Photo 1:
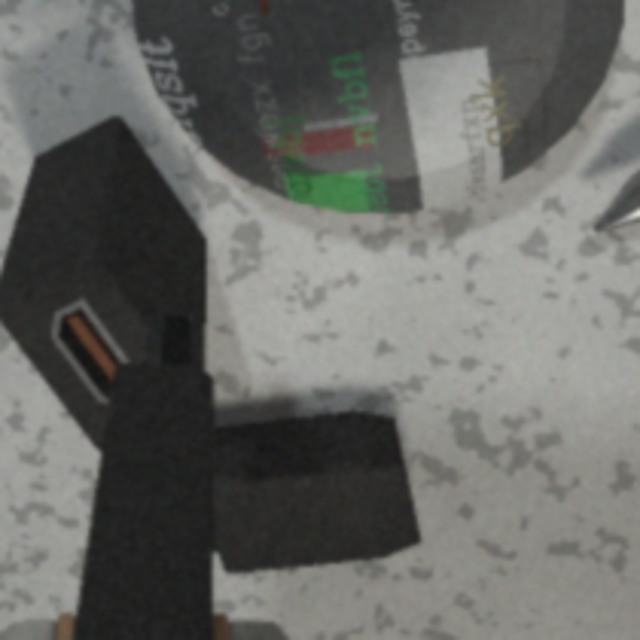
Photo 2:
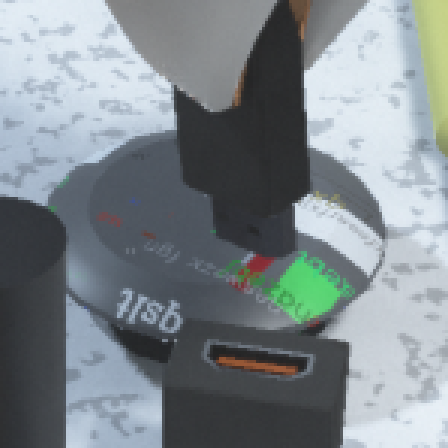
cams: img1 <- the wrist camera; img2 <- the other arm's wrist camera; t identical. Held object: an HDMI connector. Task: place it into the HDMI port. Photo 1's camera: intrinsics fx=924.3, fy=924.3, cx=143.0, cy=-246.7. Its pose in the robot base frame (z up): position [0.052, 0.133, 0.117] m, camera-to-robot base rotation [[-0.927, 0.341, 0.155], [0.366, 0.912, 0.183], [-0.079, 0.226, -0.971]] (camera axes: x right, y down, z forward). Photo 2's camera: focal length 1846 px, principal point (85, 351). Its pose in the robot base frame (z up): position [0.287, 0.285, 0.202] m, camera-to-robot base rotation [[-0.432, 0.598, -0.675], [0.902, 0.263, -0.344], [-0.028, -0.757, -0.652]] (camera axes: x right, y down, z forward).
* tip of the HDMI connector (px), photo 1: (168, 377)
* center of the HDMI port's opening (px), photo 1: (97, 359)
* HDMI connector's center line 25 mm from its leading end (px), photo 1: (149, 625)
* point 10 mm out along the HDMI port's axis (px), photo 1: (85, 438)
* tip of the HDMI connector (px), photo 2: (250, 242)
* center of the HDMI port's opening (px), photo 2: (257, 361)
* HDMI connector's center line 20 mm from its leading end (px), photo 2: (240, 120)
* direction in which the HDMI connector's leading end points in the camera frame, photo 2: [0.13, 0.81, 0.57]
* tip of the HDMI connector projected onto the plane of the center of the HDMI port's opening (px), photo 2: (248, 302)
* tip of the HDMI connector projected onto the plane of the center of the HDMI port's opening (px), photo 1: (173, 292)
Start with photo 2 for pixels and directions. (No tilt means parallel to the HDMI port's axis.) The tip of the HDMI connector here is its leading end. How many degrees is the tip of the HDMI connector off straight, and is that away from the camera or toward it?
5°, toward the camera
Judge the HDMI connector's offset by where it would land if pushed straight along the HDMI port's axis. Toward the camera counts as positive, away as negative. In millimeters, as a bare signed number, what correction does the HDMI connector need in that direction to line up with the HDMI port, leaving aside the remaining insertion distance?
13
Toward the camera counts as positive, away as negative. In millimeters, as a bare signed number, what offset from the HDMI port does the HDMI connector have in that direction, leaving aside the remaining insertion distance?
-13
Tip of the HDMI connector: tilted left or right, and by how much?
Right by 6°
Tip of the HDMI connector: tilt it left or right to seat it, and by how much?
Left by 6°
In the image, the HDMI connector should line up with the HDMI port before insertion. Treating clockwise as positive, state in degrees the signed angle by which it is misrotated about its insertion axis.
+33°
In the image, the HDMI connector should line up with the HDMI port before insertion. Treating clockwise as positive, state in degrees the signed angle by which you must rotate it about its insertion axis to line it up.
-33°
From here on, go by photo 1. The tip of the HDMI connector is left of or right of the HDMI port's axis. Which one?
right
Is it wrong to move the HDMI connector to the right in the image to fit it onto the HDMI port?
Yes
